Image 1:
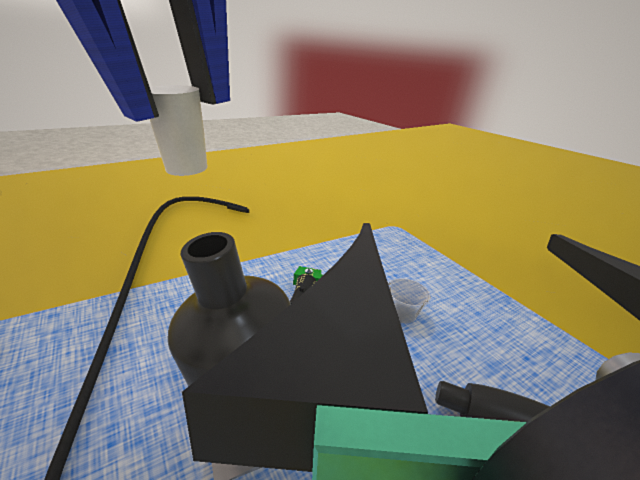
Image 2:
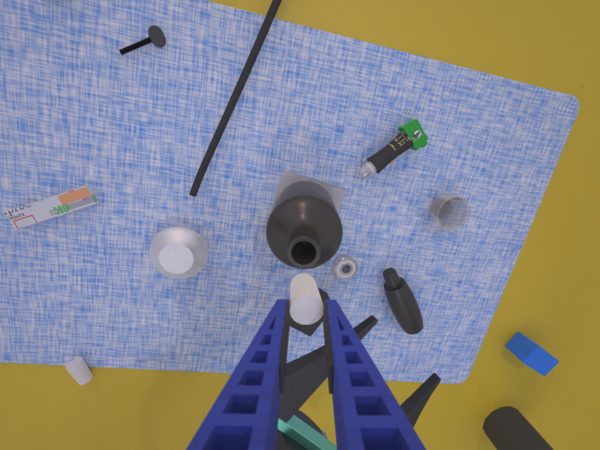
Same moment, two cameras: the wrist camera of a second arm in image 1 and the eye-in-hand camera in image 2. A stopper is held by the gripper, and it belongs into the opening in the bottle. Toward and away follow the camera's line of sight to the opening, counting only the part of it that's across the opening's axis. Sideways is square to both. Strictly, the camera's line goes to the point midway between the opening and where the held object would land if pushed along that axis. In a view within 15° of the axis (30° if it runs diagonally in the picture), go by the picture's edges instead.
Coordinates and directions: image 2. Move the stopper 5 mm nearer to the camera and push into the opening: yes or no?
No. Swing the stopper's rear end 4.9 degrees to the left and 3.3 degrees nearer to the camera, pivoting on its tip. Then make that move, and slide it straight in.
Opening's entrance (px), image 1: (207, 245)
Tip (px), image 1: (186, 168)
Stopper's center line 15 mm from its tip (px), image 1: (176, 117)
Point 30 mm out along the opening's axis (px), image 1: (182, 170)
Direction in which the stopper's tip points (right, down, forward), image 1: [-0.03, 0.83, 0.55]
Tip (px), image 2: (303, 284)
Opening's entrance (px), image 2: (303, 252)
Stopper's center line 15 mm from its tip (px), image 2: (305, 300)
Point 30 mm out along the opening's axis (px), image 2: (303, 274)
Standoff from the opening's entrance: 32 mm
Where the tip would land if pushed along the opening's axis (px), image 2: (303, 260)
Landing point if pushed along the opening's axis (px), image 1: (213, 250)
